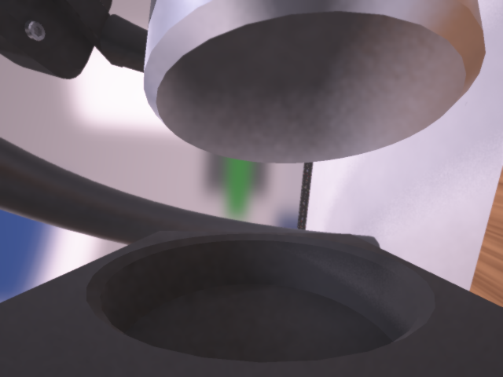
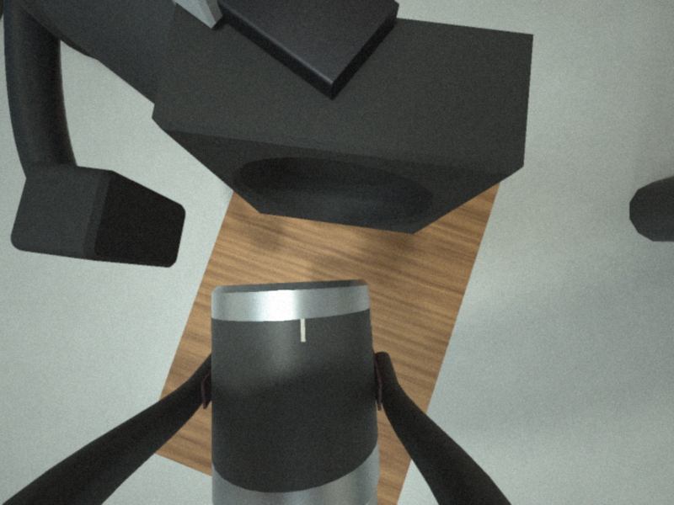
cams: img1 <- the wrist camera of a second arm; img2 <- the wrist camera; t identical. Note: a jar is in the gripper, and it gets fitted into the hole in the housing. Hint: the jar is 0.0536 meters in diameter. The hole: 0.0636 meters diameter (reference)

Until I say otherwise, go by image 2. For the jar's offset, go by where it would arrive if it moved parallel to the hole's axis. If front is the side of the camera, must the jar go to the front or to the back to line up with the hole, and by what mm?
To the front, 7.7 mm.
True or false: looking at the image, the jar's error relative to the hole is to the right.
False
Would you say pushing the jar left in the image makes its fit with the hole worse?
Yes
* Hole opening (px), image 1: (257, 260)
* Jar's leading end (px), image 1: (294, 126)
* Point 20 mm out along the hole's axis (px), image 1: (258, 176)
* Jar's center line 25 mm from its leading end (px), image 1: (292, 15)
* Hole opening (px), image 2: (335, 202)
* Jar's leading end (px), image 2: (293, 282)
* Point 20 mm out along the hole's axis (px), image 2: (327, 260)
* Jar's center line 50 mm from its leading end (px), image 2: (298, 430)
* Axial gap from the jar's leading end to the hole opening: 29.1 mm
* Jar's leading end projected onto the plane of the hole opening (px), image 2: (305, 203)
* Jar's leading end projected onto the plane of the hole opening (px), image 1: (292, 278)
